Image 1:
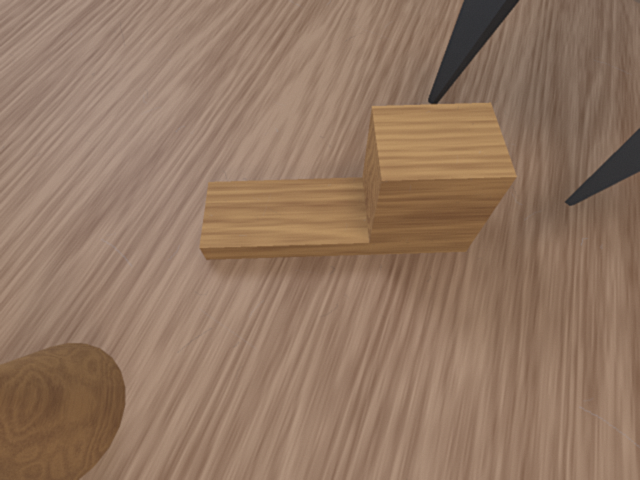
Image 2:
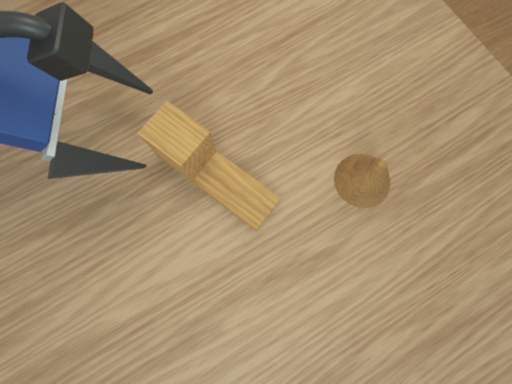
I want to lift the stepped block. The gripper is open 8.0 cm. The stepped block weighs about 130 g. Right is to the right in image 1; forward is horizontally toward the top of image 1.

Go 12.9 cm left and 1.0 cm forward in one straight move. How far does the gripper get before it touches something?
About 2.8 cm
